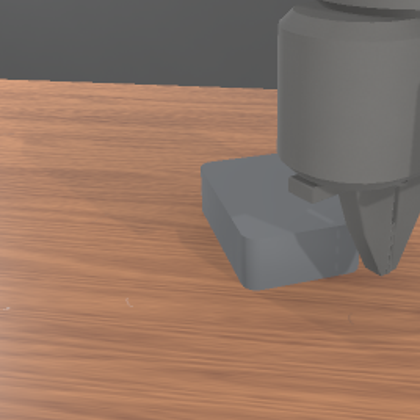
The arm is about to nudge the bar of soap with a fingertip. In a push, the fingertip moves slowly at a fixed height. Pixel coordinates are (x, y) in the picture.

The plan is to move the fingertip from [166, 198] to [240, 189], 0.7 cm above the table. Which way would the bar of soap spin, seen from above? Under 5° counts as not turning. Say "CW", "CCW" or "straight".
CW
